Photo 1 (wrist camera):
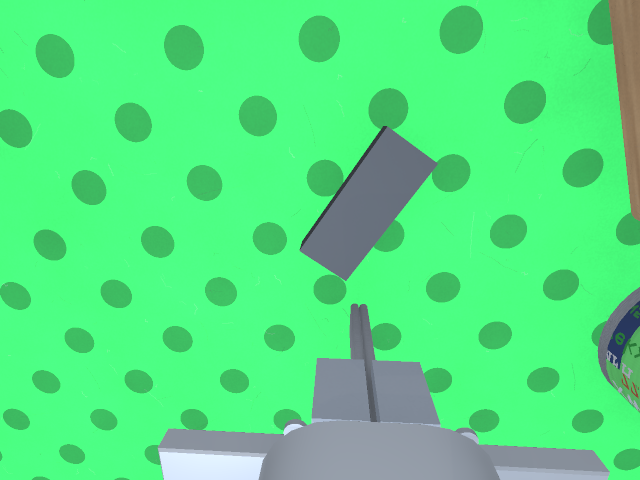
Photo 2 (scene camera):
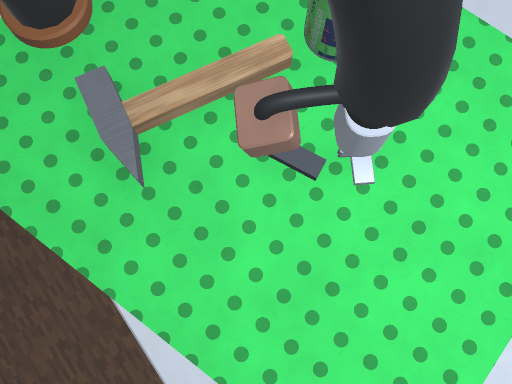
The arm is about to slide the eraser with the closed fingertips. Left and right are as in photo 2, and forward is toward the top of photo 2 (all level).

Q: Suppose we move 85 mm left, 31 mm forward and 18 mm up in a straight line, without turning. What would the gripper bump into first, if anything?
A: Nothing
